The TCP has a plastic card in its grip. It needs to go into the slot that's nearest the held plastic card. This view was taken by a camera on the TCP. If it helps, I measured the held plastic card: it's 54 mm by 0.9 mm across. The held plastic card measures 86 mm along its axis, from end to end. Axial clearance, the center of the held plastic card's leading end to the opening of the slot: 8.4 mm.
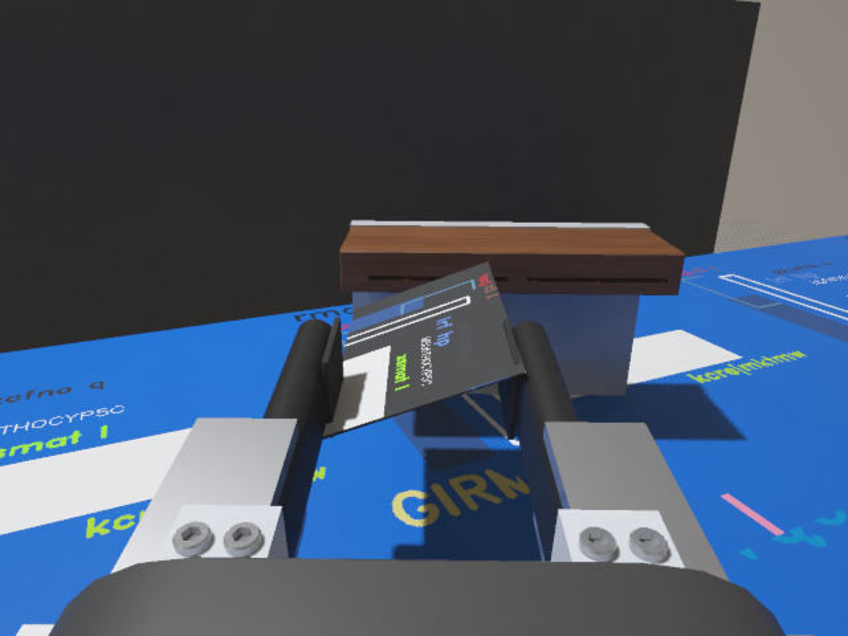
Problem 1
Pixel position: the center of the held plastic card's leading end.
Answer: (420, 286)
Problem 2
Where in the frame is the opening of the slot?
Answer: (438, 278)
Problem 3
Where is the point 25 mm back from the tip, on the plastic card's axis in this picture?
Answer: (420, 311)
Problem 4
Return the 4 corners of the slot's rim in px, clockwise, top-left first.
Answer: (369, 275), (507, 277), (506, 281), (369, 280)
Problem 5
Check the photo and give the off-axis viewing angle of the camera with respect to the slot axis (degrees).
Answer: 18
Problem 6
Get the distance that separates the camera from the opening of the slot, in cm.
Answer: 23.7 cm
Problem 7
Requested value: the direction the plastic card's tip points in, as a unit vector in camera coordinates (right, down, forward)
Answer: [0.00, -0.39, 0.92]
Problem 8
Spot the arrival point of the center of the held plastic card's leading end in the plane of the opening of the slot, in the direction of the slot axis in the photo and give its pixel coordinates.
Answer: (420, 279)
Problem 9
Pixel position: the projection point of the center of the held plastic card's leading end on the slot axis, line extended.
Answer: (438, 285)
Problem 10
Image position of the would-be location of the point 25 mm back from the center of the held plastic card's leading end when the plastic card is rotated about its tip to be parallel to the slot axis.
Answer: (420, 309)
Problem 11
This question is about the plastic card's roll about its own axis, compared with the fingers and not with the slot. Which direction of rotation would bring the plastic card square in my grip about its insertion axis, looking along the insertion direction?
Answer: Clockwise
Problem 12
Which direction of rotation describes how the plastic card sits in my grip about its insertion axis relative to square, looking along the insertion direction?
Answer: Counterclockwise
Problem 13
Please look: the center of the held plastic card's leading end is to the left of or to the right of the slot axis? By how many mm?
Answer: 6.8 mm left
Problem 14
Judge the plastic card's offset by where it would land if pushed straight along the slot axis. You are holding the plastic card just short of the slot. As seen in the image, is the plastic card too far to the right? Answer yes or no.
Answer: No
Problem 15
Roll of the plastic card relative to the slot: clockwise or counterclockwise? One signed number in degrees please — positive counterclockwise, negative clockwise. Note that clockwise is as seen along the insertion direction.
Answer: 21
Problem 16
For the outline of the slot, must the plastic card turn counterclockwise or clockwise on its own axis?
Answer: Clockwise
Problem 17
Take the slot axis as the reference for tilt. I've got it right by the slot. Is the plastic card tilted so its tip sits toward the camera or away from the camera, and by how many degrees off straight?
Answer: Tip toward the camera, 2°
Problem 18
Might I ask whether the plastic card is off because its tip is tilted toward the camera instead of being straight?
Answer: Yes
